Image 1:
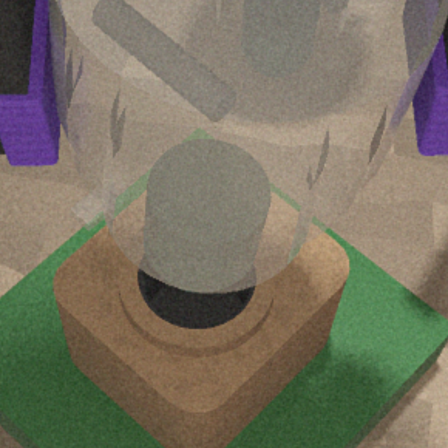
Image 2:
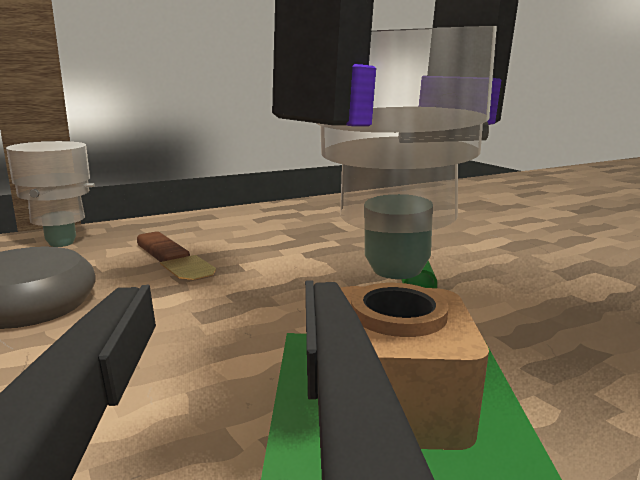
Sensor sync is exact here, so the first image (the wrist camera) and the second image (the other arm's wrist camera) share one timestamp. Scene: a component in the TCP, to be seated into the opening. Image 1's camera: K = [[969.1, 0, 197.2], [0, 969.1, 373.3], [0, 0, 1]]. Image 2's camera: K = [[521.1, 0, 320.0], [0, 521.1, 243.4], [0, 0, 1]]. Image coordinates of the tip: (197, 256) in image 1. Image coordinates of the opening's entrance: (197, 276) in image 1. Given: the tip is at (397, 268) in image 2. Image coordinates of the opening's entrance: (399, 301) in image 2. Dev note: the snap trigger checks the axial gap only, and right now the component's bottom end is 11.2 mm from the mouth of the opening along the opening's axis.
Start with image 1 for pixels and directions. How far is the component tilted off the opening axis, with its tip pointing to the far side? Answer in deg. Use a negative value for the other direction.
0
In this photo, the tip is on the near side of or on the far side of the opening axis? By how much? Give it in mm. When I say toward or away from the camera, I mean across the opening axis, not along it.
Near side, 2.0 mm
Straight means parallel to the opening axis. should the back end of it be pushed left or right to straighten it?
left
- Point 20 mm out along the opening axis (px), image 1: (198, 223)
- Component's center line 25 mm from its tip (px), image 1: (210, 182)
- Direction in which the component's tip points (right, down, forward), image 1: [-0.09, 0.40, 0.91]
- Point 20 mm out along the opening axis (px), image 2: (403, 245)
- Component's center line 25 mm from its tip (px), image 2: (398, 197)
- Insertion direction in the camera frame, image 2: [-0.02, 0.95, 0.32]
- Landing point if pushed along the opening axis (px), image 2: (394, 299)
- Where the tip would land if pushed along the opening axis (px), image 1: (196, 284)
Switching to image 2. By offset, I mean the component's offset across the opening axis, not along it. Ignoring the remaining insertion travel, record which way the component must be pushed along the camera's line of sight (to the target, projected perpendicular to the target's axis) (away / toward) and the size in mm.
Toward, 1.2 mm
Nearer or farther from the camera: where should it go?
nearer
